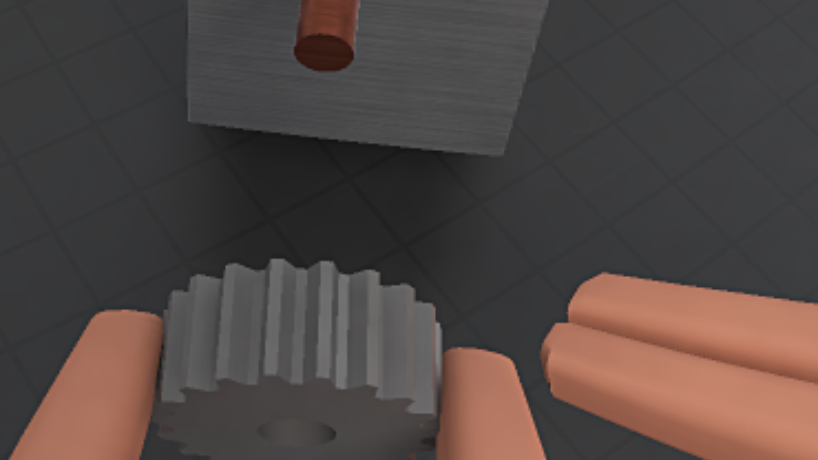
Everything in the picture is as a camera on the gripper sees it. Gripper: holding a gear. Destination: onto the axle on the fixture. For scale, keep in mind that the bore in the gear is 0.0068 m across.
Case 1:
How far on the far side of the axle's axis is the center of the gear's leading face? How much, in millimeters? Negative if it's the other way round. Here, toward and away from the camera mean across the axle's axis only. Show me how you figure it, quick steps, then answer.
Leading end at (301, 325), axle at (323, 53)
Gap along the axis ≈ 27.8 mm
Pushed straight on, it lands at (328, 88)
Its miss has a component of 34.3 px further from the camera
Scale that way ≈ 6.1 px/mm
Offset = 34.3 / 6.1 = 5.6 mm
=> 5.6

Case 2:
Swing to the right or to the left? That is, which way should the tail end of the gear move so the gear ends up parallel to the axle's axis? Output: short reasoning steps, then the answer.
Leading end at (301, 325)
10 mm back along its center line: (297, 426)
If it were straight, that would be at (290, 425)
The difference has a component of 6.3 px to the right
At about 11.62 px/mm, that's 6.3 / 11.62 = 0.5 mm
Its tail end leans asin(0.5 / 10) = 3° that way, so its leading end points to the left
=> Left
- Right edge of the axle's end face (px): (353, 56)
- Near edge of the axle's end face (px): (325, 34)
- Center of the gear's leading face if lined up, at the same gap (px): (295, 296)
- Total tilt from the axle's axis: 3°
